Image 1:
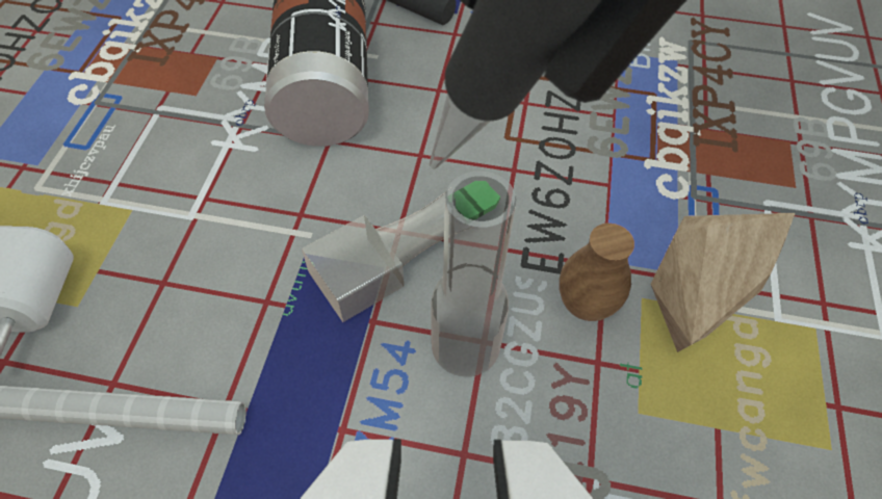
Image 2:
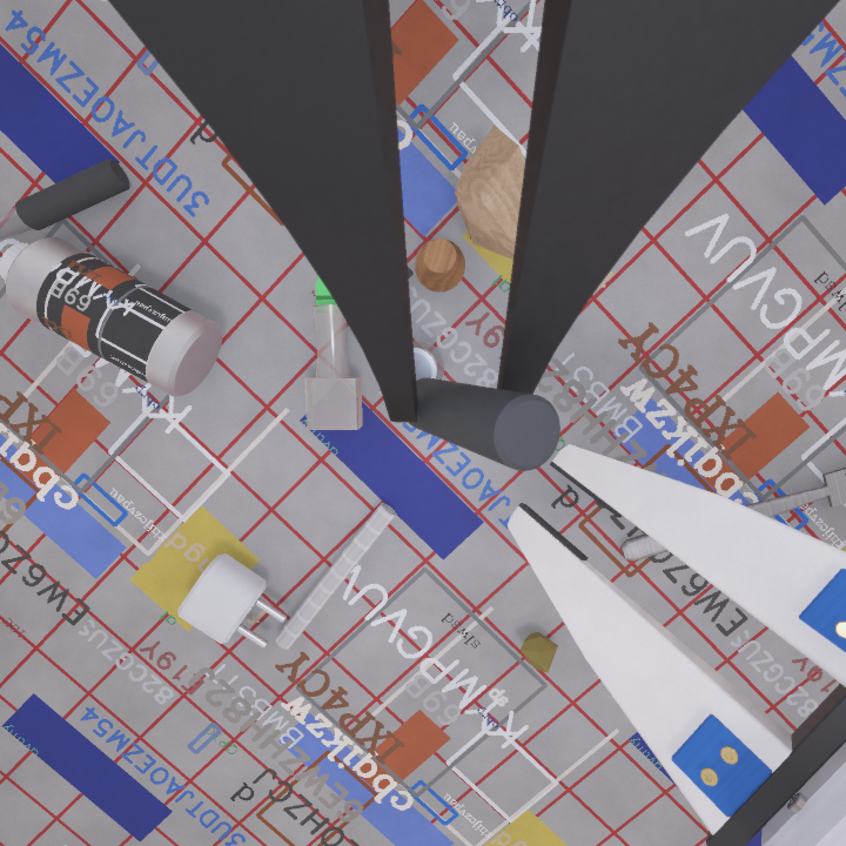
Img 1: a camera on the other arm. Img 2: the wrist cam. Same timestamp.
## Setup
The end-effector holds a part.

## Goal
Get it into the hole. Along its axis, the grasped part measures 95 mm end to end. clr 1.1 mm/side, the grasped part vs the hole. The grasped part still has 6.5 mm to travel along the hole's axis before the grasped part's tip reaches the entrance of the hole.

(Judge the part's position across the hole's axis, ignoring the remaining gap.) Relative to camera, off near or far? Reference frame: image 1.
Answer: Far
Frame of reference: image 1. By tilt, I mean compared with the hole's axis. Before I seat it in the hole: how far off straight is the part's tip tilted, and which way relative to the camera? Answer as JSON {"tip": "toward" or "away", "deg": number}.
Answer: {"tip": "away", "deg": 19}
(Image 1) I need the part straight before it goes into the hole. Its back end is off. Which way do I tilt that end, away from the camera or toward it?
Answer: Away from the camera.
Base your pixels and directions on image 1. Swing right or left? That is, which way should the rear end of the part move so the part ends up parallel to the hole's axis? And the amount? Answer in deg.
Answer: 13° left
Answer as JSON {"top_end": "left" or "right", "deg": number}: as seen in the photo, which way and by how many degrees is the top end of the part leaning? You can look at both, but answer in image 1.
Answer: {"top_end": "right", "deg": 13}
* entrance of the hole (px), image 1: (480, 198)
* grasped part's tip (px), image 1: (433, 164)
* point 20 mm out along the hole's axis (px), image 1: (486, 142)
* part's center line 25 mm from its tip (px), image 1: (459, 122)
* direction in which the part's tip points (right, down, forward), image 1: [-0.22, 0.22, 0.95]
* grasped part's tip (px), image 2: (381, 391)
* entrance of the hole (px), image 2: (412, 371)
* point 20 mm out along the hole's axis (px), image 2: (409, 374)
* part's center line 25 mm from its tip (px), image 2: (405, 398)
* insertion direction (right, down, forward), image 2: [0.03, -0.15, 0.99]
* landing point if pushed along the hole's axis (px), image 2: (383, 389)
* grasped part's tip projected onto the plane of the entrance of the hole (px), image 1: (433, 181)
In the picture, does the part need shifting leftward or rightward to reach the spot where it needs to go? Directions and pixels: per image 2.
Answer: It needs shifting rightward.
